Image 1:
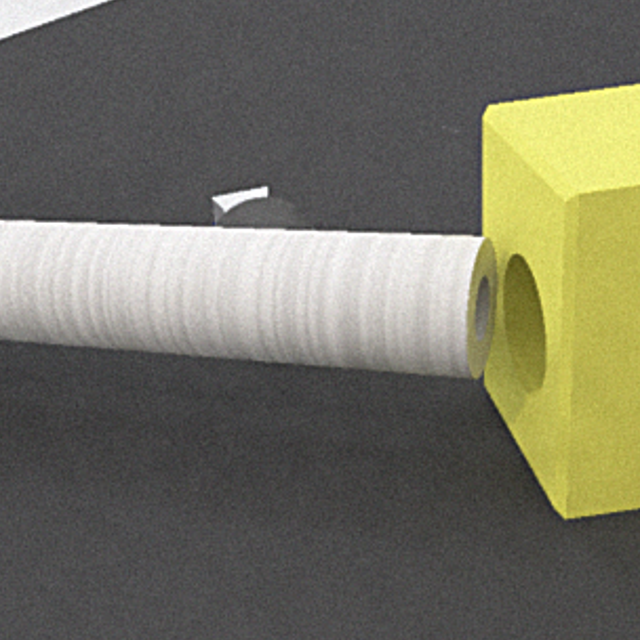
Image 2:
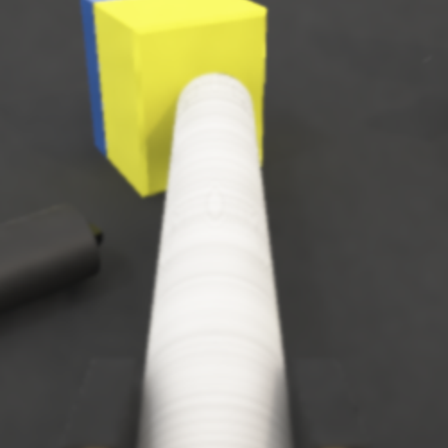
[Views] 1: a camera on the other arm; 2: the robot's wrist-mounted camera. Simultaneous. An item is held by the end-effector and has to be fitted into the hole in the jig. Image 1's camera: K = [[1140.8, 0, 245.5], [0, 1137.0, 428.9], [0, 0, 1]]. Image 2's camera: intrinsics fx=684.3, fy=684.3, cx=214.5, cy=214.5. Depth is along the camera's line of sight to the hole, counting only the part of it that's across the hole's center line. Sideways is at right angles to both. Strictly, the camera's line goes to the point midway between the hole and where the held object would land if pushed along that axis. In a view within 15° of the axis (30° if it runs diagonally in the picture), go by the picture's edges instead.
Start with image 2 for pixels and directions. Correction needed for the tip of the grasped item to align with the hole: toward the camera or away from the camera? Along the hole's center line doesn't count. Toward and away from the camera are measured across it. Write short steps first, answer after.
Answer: Image 2: tip at [215, 109], hole at [214, 109]
Image 1: tip at [482, 308], hole at [523, 325]
Let g be the gap along the axis, d the offset away from image 2's camera, and s the offset downward in image 2
s ≈ -0.1 mm
In image 2 it looks 0.2 mm out along the axis: 0.57 g + 0.82 d = 0.2
In image 1 it looks 6.1 mm out along the axis: 0.96 g - 0.1 d + 0.25 s = 6.1
Solving: g = 6.0 mm, d = -3.9 mm
So: Away
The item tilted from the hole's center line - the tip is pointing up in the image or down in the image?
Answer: Up
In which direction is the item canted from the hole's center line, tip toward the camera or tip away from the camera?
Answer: Away
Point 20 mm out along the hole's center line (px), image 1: [401, 342]
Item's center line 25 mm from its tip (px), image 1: [336, 299]
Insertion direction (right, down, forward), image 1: [0.99, -0.14, 0.02]
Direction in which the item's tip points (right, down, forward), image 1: [0.92, 0.10, -0.39]
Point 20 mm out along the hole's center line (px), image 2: [246, 132]
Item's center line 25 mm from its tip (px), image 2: [215, 145]
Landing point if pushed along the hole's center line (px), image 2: [206, 103]
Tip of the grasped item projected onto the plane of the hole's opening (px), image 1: [518, 303]
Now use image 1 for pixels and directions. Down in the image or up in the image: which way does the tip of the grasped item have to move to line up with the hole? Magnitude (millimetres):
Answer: 3.6 mm down
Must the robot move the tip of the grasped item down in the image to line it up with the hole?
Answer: Yes
